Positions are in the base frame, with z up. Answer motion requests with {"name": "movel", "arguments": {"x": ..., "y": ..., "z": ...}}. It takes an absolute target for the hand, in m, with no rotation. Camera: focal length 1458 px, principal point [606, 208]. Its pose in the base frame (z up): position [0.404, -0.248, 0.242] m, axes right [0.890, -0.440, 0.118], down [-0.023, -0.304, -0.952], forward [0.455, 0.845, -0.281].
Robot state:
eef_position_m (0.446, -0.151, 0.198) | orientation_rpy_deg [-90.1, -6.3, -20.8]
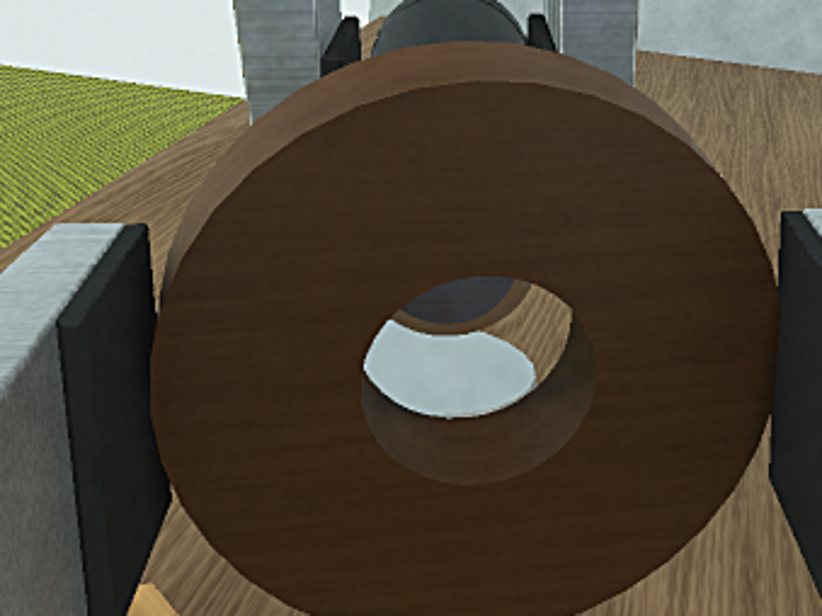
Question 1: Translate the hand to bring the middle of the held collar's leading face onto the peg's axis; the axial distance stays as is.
{"name": "movel", "arguments": {"x": 0.444, "y": -0.150, "z": 0.200}}
